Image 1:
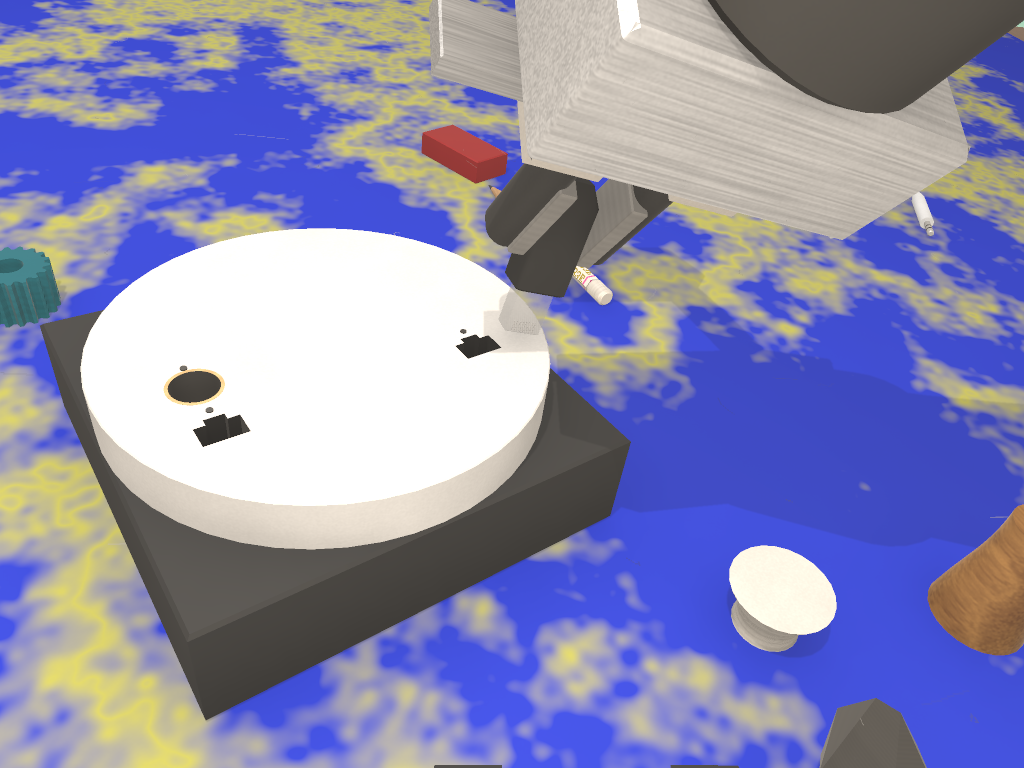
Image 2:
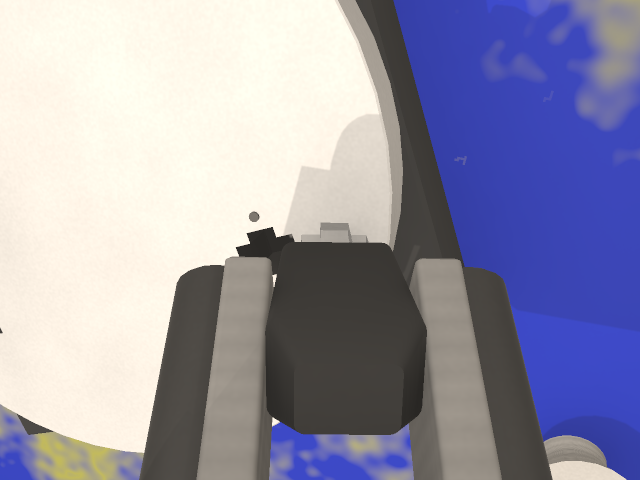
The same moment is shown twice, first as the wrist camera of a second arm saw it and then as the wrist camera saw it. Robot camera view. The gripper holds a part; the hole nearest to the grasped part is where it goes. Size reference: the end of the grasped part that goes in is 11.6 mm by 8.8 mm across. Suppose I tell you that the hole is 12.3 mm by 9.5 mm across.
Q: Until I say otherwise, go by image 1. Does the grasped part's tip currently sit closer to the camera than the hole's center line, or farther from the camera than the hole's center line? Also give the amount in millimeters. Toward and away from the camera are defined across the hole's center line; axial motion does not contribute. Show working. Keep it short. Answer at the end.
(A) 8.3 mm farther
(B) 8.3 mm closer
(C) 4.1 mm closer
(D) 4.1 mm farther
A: Image 1: tip at x=517, y=327, hole at x=478, y=346
Image 2: tip at x=333, y=251, hole at x=269, y=257
Let g be the gap along the axis, d the offset away from image 1's camera, and s the offset to the right in image 1
s ≈ 11.3 mm
In image 1 it looks 7.2 mm out along the axis: 0.8 g + 0.59 d - 0.02 s = 7.2
In image 2 it looks -8.4 mm out along the axis: 0.5 g - 0.82 d - 0.28 s = -8.4
Solving: g = 3.2 mm, d = 8.3 mm
Answer: A
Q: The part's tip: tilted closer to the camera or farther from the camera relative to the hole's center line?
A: Closer
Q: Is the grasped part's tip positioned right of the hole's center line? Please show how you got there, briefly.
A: Tip at x=517, y=327, hole at x=478, y=346
Gap along the axis ≈ 3.1 mm
Pushed straight in, it lands at x=516, y=335
Its miss has a component of 36.5 px right
Scale that way ≈ 3.22 px/mm
Offset = 36.5 / 3.22 = 11.3 mm
Answer: Yes
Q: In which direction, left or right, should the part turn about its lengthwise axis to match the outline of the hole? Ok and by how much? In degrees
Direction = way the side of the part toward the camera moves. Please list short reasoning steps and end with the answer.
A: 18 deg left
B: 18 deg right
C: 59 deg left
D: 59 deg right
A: Across its tip, its midline runs from x=501, y=325 to x=534, y=330
Matched to the hole, that would run from x=503, y=328 to x=531, y=327
So it's rolled about 18° left
Answer: B
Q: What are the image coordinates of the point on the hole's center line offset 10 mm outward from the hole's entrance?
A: x=481, y=320
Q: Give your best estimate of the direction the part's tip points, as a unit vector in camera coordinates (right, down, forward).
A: [-0.33, 0.83, 0.45]
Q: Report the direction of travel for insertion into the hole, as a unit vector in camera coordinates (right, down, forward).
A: [-0.12, 0.77, 0.63]
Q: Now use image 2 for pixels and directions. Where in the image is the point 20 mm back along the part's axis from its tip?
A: x=337, y=290
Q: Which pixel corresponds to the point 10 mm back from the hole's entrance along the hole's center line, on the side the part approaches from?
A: x=250, y=278
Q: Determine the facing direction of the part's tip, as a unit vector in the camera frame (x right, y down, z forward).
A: [-0.01, -0.26, 0.96]
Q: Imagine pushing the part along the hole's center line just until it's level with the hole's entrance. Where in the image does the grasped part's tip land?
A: x=337, y=245
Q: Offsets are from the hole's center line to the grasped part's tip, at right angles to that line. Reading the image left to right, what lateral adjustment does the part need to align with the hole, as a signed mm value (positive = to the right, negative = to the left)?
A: -13.5 mm
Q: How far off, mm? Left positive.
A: -13.5 mm
